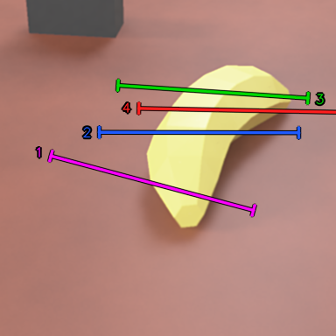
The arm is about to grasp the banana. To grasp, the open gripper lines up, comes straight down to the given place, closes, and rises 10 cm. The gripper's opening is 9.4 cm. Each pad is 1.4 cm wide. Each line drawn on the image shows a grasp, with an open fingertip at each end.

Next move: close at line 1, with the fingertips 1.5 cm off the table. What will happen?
It slips out of the fingers as they lift.
